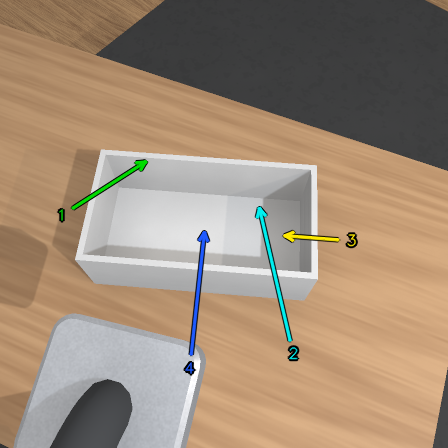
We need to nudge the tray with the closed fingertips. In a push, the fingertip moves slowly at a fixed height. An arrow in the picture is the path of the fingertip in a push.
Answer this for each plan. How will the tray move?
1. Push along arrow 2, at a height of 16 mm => It slides, and turns counterclockwise by about 40° (seen from above).
